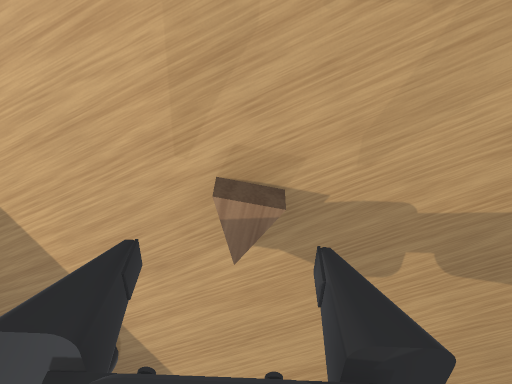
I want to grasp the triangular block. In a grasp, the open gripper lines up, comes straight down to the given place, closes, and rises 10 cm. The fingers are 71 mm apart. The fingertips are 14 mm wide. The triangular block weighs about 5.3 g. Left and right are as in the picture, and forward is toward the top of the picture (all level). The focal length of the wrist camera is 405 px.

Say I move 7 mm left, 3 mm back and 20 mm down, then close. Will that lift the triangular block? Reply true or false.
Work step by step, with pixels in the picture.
Open fingertips: (137, 225) and (293, 231)
Their height above the table: 10 mm
Way in: clear.
The fingers overlap it by 5 mm from their tips.
Width at the pads: 19 mm
Once gripped, the pads press on it about 25° from head-on.
Weight: about 5.3 g
Center of mass: (244, 214), 6 mm horizontally from the middle of where it's gripped
The pads can hold that.
Answer: true
